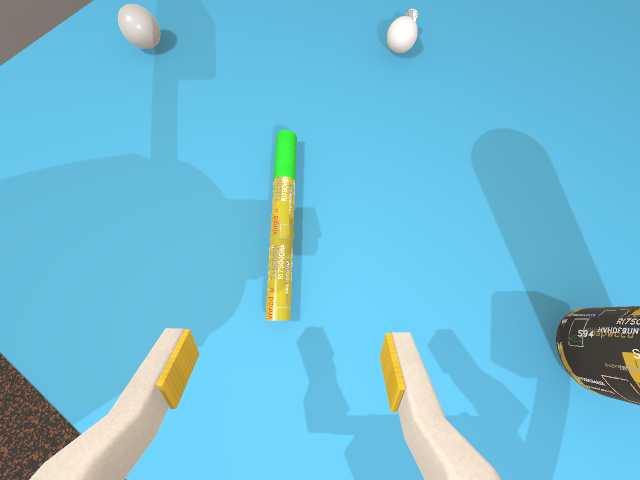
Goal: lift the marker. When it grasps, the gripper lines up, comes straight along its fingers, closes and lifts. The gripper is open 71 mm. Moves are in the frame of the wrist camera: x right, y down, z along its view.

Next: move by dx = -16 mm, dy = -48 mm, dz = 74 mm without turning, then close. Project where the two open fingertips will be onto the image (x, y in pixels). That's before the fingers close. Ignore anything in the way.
[224, 225] and [332, 227]

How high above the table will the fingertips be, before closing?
21 mm

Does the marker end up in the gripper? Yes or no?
No

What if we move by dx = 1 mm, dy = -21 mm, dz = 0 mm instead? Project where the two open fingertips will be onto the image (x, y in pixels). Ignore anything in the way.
[198, 285] and [385, 289]

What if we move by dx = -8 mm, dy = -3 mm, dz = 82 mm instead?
[240, 292] and [343, 294]
